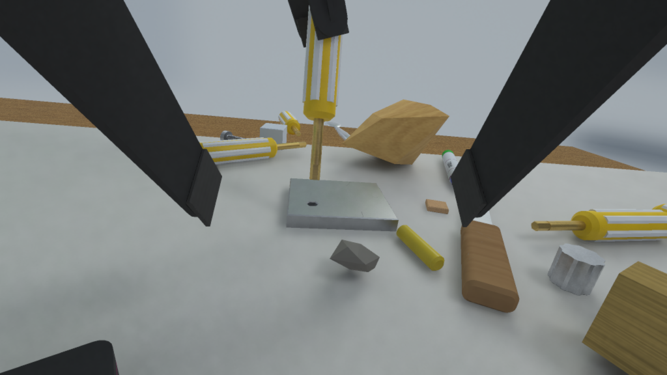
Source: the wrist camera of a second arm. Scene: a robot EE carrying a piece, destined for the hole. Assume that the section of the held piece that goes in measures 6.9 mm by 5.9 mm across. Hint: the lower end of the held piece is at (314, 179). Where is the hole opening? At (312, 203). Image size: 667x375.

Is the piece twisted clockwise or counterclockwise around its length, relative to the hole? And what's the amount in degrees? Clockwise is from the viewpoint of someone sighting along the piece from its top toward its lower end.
Hard to tell from this view: probably between 22 deg clockwise and 23 deg counterclockwise. A closer look or another angle would help.

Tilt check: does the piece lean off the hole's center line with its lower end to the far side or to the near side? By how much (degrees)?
near side, 21 deg

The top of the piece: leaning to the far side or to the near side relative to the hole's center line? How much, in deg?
far side, 21 deg

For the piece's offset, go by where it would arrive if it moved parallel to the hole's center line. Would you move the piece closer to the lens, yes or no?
No

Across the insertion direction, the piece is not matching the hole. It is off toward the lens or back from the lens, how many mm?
Toward the lens, 4.2 mm.

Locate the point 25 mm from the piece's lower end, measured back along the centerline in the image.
(317, 142)

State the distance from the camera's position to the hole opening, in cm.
21.4 cm

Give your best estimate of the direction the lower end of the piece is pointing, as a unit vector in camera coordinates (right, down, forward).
[-0.07, 1.00, 0.01]

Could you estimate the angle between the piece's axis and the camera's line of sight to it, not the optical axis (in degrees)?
90 deg

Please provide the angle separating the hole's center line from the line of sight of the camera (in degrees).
65 deg

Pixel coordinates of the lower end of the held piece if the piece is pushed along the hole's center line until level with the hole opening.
(312, 206)

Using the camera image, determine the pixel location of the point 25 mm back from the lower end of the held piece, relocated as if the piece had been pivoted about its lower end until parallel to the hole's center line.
(317, 143)
